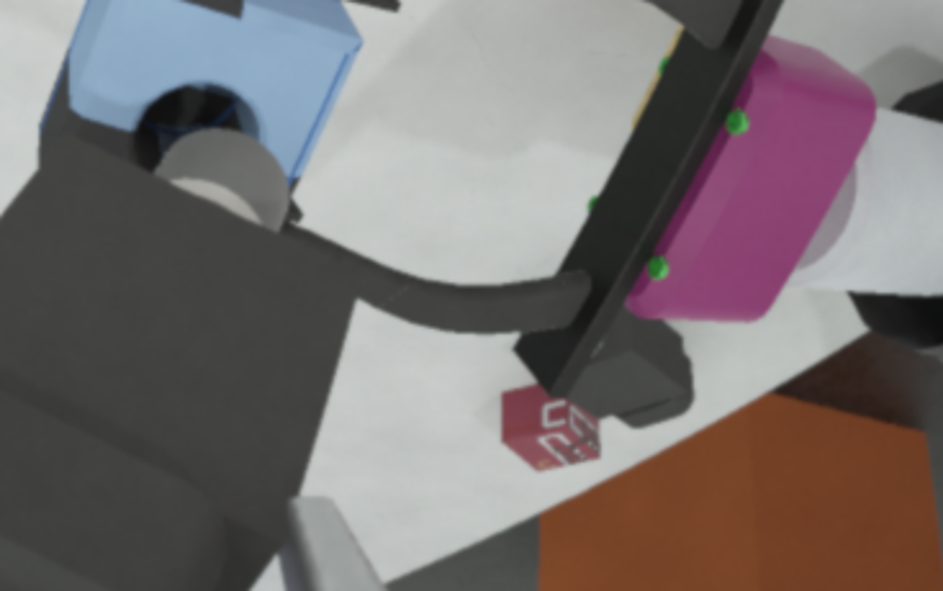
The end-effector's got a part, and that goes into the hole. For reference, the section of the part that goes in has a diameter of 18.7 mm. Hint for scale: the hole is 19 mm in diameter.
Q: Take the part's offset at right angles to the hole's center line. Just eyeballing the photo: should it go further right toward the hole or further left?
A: It should go further left.
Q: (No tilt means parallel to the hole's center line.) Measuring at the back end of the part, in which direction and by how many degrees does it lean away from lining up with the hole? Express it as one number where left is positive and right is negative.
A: +19.9°
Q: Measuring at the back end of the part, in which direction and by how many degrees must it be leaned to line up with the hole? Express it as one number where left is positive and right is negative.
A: -19.9°
